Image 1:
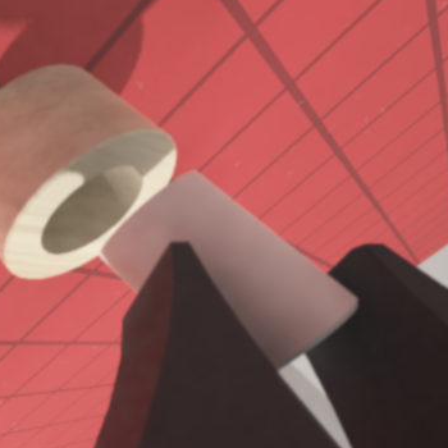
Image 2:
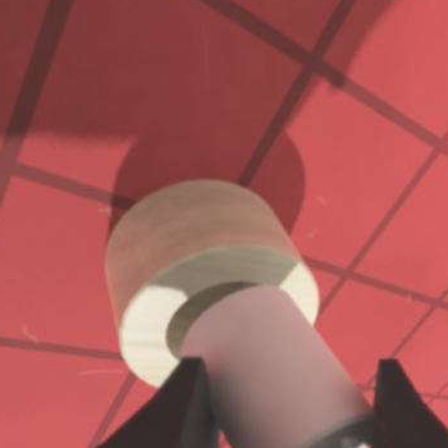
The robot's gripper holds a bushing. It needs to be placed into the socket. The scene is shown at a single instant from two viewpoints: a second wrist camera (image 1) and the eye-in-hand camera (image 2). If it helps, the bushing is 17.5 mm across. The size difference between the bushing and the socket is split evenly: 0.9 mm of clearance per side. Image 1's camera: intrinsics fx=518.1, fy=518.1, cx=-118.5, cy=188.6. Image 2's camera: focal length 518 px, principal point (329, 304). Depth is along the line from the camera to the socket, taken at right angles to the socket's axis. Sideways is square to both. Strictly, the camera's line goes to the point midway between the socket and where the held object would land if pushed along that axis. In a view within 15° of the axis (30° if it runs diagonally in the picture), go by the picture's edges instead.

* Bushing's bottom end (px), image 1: (147, 216)
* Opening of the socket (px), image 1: (92, 213)
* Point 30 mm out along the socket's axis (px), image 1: (251, 377)
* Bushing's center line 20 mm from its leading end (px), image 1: (275, 331)
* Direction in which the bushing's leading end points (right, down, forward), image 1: [-0.53, -0.68, 0.50]
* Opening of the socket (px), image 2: (227, 328)
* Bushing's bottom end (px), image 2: (240, 331)
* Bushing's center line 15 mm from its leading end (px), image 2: (293, 414)
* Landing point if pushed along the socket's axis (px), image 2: (225, 295)
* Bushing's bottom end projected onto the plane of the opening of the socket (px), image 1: (109, 180)
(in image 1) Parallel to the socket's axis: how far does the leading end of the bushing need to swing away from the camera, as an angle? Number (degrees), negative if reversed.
12
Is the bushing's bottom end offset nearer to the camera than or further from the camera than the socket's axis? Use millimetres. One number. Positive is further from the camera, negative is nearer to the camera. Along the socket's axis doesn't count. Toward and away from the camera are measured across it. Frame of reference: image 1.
-4.6
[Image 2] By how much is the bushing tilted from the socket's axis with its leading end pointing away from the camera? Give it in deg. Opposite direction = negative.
-9
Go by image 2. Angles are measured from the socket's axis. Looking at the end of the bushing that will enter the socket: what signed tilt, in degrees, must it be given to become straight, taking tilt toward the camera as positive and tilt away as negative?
-9°
